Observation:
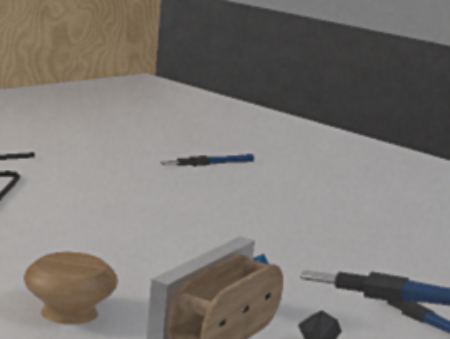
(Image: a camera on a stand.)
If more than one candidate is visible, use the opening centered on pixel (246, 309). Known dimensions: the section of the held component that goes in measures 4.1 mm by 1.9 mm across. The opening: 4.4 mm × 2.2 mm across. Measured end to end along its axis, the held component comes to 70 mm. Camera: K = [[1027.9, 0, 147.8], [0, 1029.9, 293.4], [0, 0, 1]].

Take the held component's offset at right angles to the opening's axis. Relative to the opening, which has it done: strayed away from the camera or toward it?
away

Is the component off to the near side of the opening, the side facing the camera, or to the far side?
far

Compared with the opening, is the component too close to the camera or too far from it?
Too far

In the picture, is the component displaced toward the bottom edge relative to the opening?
No

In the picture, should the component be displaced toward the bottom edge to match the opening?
Yes

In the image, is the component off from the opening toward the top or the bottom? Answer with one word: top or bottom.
top

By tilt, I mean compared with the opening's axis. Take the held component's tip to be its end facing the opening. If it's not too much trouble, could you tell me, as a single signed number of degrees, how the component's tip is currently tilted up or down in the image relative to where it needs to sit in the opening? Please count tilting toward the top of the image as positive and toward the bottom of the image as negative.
-7°

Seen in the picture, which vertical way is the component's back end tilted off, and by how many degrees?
Up, 7°

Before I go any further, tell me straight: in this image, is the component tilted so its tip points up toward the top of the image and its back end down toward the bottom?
No
